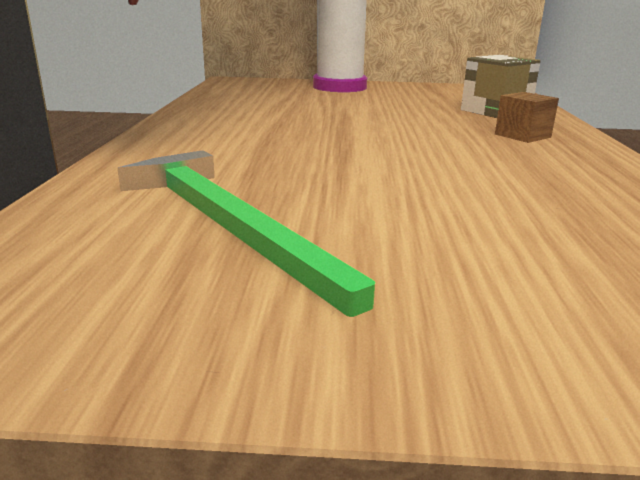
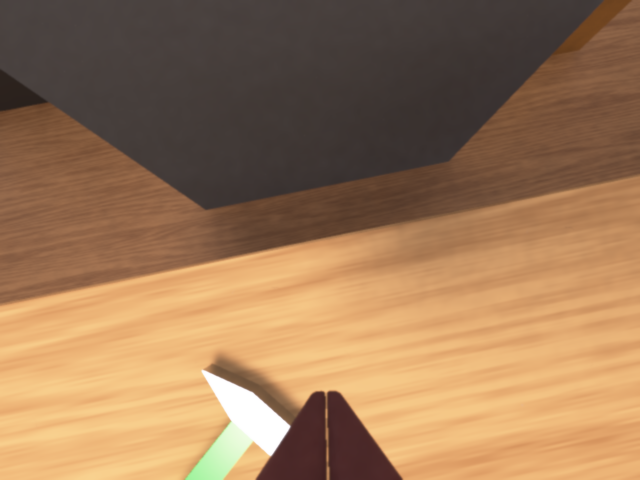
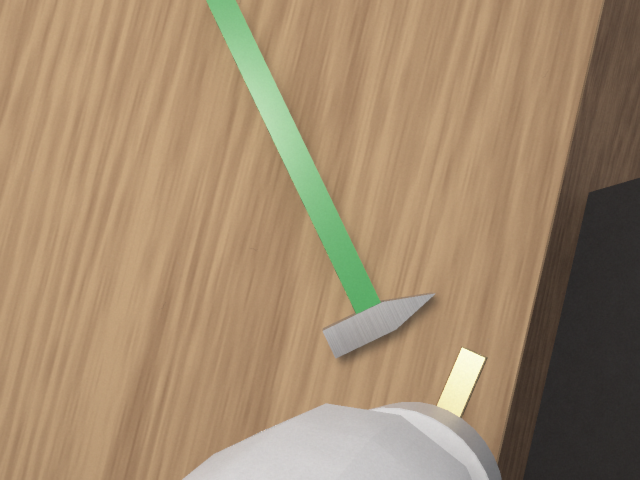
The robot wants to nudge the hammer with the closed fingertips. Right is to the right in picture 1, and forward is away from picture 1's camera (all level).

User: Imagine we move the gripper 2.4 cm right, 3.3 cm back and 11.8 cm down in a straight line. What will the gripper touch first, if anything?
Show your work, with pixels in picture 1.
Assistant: Path of the gripper's tip: [132, 4] to [165, 153]
Height above the table: 13.7 cm to 1.8 cm
Nothing is in the way.
Answer: Nothing
